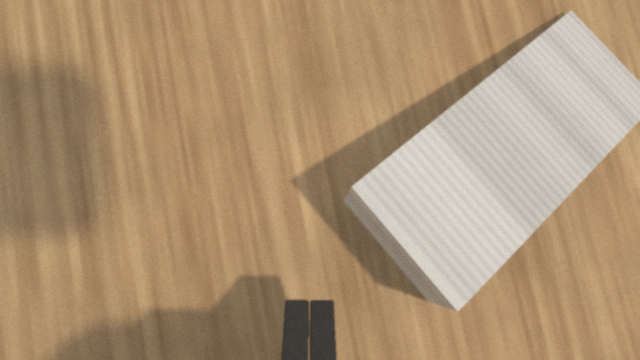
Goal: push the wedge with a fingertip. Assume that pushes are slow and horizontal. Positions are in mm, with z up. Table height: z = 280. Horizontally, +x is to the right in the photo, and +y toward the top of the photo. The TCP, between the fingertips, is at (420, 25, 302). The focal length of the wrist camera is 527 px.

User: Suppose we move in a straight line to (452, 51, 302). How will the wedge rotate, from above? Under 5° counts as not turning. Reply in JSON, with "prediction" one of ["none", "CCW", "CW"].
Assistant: {"prediction": "none"}
